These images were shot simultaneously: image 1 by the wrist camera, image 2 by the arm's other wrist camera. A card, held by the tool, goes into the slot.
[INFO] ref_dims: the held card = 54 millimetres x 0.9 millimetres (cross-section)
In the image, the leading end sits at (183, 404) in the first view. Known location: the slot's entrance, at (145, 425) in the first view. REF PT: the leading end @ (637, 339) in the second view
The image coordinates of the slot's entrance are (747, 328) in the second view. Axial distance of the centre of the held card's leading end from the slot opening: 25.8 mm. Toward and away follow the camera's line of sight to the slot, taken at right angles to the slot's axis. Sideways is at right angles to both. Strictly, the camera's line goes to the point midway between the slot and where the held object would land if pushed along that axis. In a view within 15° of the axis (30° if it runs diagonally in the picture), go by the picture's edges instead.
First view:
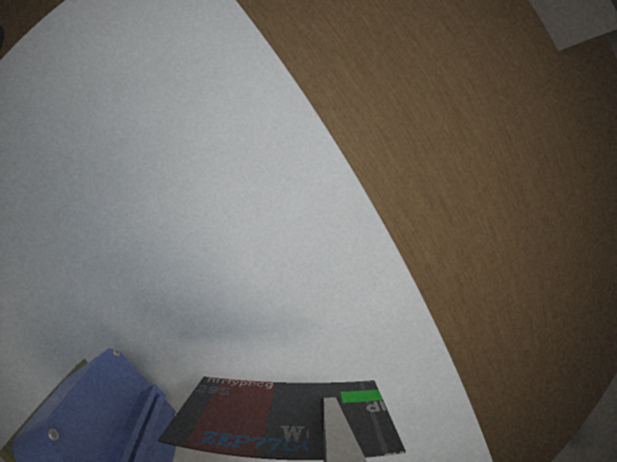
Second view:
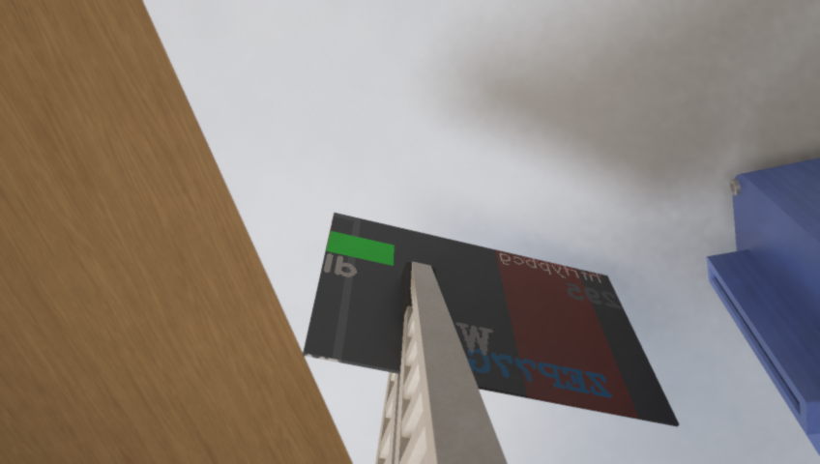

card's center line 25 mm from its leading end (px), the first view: (239, 411)
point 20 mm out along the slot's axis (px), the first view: (174, 411)
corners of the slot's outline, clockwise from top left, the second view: (711, 271), (797, 402), (798, 410), (711, 277)
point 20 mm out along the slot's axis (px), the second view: (662, 340)
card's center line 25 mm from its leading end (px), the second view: (551, 321)
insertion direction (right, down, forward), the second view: [0.94, -0.20, -0.27]
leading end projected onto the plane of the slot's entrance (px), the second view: (744, 325)
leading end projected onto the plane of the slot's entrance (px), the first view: (146, 423)
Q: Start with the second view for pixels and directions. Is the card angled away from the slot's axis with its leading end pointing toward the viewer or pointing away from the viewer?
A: away
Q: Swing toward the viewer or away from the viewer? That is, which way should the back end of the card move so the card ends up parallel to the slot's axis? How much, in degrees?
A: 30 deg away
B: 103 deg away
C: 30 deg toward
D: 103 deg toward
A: A
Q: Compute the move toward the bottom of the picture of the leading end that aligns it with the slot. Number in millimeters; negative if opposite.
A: 1.0
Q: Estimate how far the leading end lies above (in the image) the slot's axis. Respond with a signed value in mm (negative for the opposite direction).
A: 1.0
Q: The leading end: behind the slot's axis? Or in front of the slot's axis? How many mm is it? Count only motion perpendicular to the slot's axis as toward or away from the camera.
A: 1.3 mm behind
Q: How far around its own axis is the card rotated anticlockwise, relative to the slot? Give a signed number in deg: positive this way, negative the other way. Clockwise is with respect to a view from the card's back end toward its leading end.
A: -9
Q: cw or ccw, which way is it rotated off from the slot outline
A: cw
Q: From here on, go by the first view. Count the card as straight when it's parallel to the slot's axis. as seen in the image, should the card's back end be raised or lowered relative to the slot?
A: it should be raised.
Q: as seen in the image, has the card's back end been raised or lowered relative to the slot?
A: it's been lowered.
